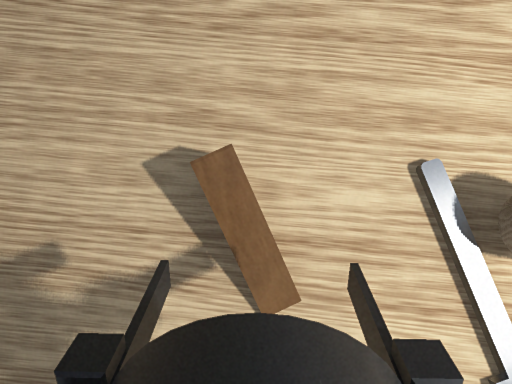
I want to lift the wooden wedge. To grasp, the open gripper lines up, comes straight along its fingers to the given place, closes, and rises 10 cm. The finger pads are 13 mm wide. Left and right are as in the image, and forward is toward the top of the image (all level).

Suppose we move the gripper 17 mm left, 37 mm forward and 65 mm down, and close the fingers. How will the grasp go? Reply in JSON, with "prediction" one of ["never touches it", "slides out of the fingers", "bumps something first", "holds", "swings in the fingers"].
{"prediction": "holds"}
